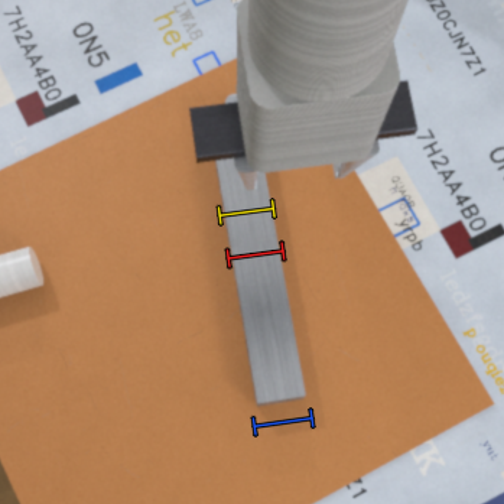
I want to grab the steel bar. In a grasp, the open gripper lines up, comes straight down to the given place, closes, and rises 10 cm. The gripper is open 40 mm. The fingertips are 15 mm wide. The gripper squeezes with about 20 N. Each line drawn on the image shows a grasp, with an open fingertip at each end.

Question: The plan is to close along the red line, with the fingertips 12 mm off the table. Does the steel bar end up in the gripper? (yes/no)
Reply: yes
